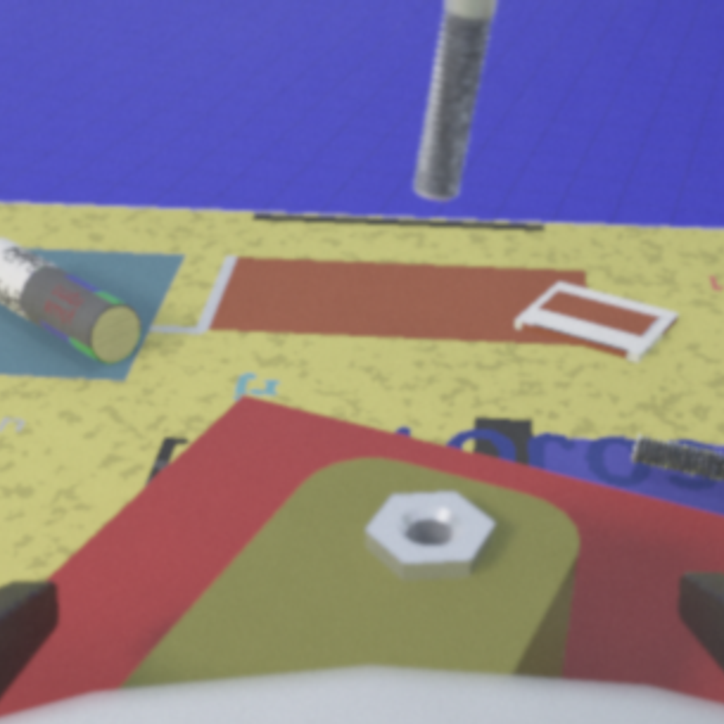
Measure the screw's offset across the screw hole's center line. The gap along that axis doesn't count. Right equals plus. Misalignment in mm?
-0.7 mm
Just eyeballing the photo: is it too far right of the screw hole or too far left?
It's too far left.
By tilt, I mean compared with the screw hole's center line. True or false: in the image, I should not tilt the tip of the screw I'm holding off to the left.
True
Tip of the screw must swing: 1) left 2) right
2
